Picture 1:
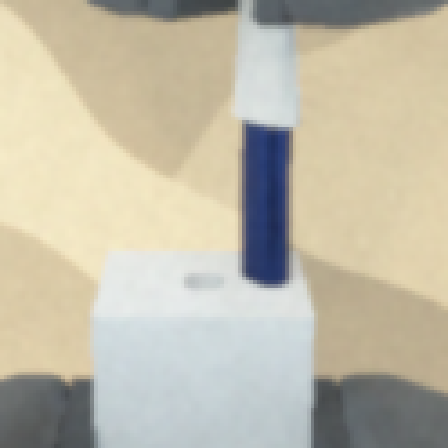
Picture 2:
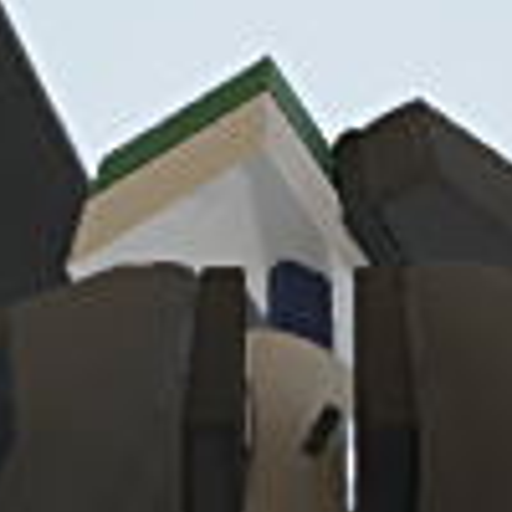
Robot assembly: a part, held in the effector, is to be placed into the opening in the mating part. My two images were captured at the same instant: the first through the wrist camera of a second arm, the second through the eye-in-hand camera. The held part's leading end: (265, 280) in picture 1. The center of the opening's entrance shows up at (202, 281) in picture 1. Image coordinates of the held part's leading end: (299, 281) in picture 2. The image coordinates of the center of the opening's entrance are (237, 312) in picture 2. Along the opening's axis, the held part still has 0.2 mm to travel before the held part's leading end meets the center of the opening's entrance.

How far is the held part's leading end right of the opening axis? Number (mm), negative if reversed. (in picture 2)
4
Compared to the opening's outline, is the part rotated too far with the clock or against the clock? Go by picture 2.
against
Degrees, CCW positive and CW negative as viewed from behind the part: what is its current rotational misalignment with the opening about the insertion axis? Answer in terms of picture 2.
31.4°
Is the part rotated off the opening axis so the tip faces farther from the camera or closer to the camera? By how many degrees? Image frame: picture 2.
Closer, 0.8°
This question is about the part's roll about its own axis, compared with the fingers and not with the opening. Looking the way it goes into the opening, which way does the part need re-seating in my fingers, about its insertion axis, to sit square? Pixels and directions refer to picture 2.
Counterclockwise
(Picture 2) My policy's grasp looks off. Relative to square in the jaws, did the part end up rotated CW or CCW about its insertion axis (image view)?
CW
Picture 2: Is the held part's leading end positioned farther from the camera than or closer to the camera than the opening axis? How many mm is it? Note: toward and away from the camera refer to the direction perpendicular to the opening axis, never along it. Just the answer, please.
Closer, 2 mm
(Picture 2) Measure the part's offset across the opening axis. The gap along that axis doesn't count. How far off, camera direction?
2 mm too close to the camera.
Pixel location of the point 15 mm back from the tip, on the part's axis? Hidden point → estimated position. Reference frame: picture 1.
(266, 79)
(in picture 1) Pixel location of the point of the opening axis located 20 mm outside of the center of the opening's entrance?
(202, 10)
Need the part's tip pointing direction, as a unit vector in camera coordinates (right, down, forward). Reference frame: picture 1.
[0.01, 0.95, 0.31]
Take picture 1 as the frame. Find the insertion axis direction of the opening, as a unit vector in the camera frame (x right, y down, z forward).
[0.00, 0.95, 0.30]
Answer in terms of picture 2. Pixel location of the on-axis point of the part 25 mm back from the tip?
(300, 466)
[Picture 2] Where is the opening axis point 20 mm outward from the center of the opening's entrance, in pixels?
(226, 454)
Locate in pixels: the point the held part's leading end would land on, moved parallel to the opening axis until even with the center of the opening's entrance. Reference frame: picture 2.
(299, 280)
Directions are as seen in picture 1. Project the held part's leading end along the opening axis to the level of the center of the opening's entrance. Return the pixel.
(265, 282)
